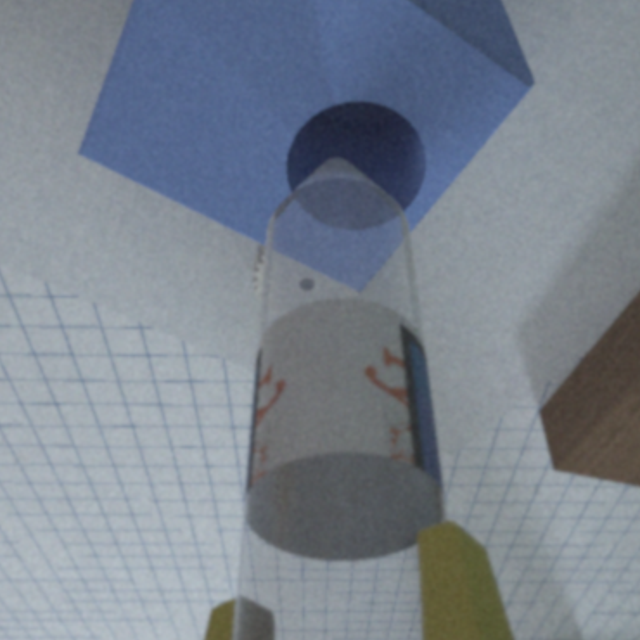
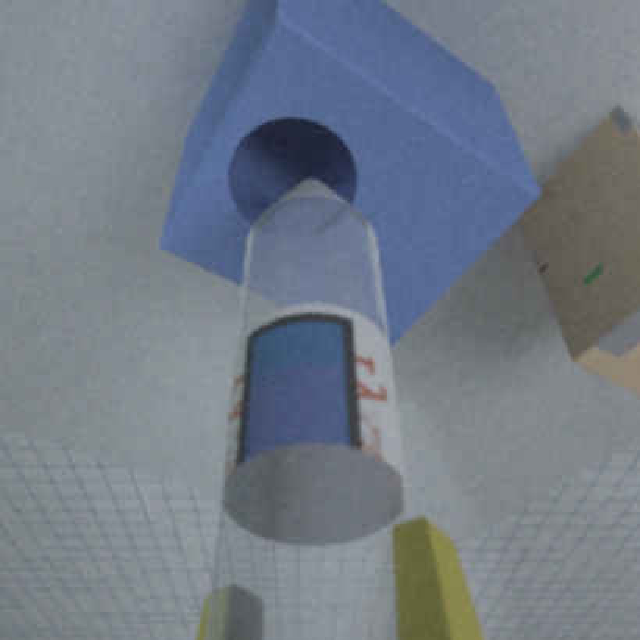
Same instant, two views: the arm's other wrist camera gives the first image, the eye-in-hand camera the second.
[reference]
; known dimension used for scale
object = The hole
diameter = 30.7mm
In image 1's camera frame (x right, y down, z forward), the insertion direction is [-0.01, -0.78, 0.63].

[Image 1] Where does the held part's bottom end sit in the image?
(336,172)

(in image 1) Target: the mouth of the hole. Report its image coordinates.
(356,170)

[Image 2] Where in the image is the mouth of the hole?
(292,183)

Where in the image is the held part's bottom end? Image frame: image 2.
(311,192)

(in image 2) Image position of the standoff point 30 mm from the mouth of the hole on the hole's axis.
(291,259)

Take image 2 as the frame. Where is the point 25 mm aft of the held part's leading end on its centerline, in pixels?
(311,256)

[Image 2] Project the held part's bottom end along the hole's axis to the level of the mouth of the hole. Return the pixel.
(311,187)

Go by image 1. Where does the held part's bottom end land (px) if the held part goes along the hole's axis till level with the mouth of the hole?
(336,166)

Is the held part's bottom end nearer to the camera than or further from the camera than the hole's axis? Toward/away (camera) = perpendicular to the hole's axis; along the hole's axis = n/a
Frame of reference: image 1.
Nearer

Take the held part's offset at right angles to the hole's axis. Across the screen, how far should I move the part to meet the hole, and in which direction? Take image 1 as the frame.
4.3 mm to the right

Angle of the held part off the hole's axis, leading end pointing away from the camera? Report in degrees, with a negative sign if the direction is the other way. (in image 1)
0

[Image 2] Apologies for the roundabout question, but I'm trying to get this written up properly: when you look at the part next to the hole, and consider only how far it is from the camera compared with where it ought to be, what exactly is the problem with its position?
It's too far from the camera

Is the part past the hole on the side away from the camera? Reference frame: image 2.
Yes
